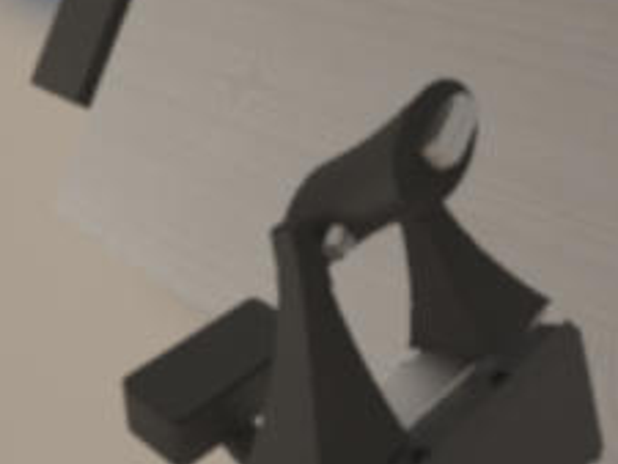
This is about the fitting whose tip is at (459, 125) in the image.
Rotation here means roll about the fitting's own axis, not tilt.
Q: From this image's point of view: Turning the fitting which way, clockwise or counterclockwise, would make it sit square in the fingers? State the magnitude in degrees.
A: Clockwise, 22°
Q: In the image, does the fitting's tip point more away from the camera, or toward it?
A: Toward
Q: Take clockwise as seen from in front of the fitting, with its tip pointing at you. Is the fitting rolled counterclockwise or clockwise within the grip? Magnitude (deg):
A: Counterclockwise, 22°
